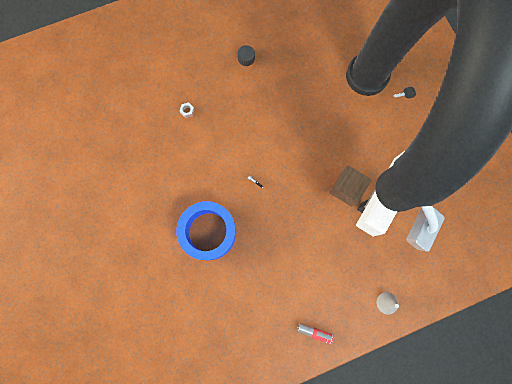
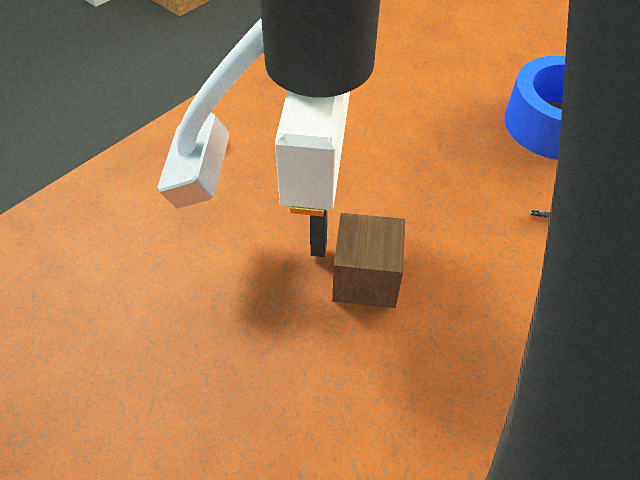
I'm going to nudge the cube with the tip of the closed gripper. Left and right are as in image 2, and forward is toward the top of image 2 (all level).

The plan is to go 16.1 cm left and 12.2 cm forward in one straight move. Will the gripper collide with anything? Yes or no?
No
